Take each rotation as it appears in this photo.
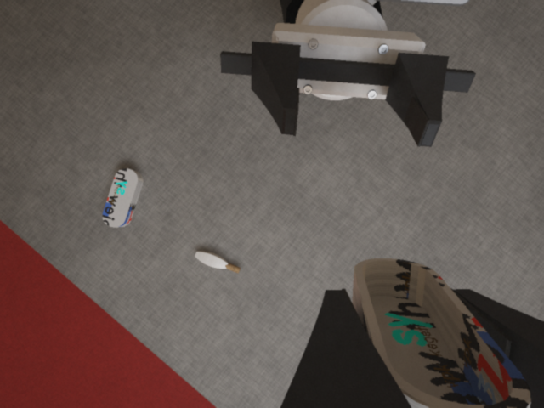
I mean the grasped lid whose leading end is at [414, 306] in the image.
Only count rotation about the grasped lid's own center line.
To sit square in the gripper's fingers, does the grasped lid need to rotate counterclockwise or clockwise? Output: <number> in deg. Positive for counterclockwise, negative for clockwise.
9

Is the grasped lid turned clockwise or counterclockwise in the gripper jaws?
Clockwise
